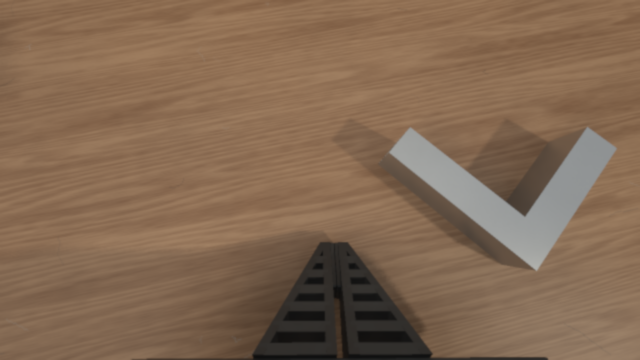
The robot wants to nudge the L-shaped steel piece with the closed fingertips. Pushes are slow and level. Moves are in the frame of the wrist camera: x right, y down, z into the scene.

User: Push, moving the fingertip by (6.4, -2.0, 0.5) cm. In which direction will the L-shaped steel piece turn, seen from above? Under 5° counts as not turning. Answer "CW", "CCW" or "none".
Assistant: none
